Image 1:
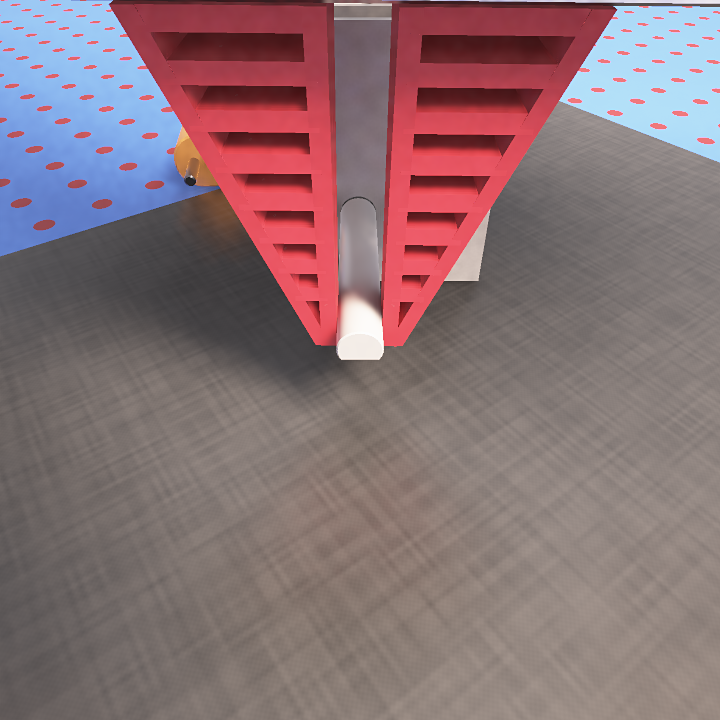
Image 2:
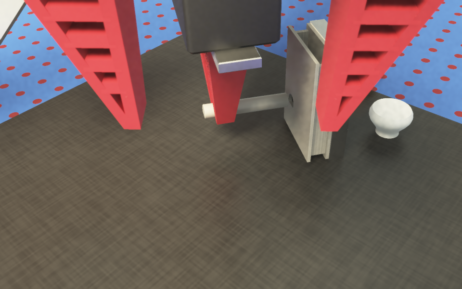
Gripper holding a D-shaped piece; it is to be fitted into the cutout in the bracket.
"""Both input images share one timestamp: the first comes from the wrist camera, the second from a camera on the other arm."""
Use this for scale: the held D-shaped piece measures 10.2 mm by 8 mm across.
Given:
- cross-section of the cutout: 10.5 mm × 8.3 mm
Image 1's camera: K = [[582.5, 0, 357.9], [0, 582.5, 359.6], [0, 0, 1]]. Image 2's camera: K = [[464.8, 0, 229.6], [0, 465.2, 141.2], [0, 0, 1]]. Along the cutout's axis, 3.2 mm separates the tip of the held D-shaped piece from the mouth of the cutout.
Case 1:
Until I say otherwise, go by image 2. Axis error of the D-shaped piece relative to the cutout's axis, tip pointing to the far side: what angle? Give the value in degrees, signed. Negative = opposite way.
1.4
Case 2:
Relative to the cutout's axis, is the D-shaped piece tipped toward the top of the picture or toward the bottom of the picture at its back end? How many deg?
up, 0.4 degrees
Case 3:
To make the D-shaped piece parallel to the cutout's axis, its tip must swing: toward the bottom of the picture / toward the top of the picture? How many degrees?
up, 0.4 degrees
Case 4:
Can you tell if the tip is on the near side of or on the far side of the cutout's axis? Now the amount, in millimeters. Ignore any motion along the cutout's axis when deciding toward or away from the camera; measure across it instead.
near side, 0.8 mm
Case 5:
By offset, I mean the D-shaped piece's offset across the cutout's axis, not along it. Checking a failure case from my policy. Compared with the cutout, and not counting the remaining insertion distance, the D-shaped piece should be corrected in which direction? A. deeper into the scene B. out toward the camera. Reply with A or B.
A
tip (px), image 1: (358, 213)
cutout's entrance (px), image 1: (358, 212)
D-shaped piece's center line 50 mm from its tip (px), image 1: (359, 323)
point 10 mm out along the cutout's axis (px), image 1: (358, 231)
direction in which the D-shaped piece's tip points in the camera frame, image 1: [-0.01, -0.68, 0.74]
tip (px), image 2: (286, 99)
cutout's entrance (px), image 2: (291, 100)
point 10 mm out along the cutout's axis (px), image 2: (277, 103)
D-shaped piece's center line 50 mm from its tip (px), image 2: (216, 109)
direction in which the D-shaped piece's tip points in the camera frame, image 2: [0.97, -0.15, 0.16]
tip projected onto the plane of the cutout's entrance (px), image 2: (291, 99)
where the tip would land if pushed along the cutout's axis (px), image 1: (358, 208)
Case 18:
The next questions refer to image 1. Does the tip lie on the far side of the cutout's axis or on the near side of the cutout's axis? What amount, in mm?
near side, 1.5 mm
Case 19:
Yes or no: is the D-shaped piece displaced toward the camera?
Yes
